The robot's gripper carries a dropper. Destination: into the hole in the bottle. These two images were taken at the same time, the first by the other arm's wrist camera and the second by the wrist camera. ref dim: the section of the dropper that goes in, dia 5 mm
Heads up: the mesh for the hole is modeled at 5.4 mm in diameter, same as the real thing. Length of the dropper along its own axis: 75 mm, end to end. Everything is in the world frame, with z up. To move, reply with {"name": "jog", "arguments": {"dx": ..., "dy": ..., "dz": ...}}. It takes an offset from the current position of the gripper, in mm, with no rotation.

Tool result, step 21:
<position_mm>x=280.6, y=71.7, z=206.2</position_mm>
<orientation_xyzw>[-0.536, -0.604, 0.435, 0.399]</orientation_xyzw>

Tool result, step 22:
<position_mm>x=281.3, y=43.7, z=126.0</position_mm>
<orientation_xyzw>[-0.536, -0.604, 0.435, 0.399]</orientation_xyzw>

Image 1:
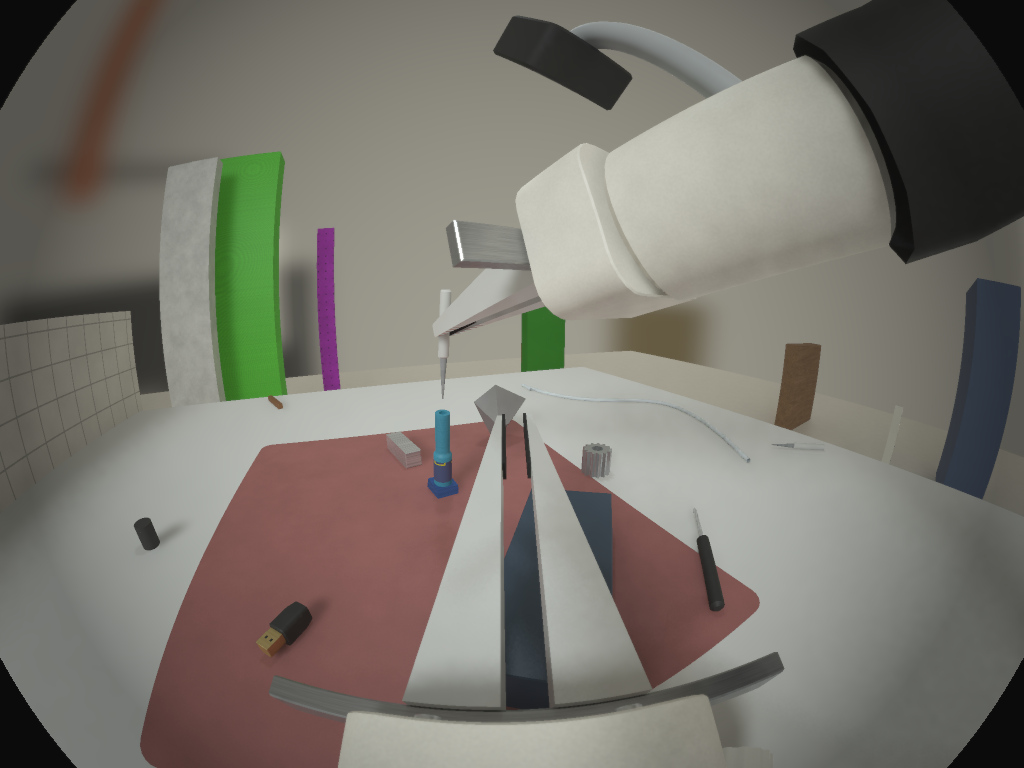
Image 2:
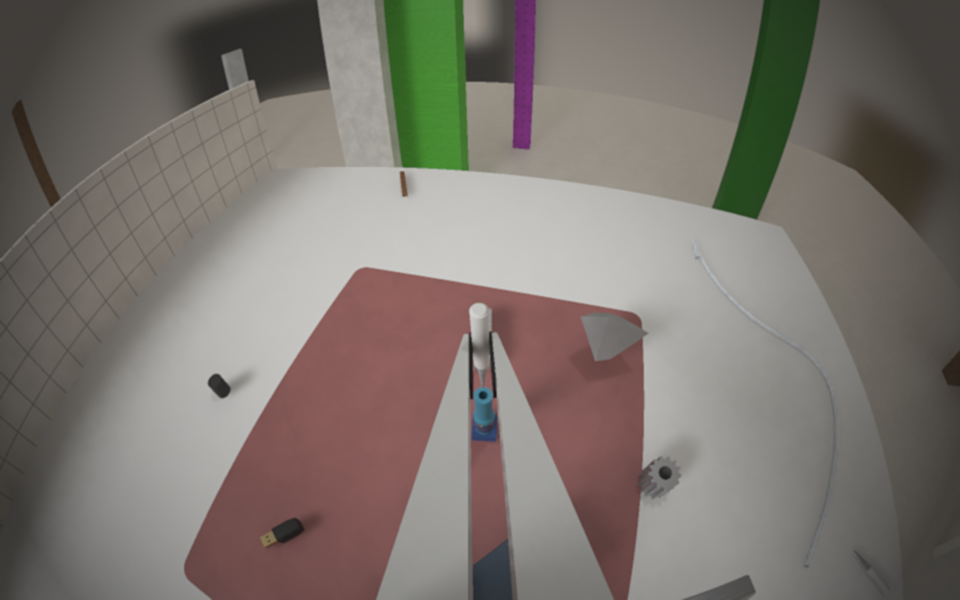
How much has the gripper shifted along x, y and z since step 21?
x=0.7, y=-28.0, z=-80.2
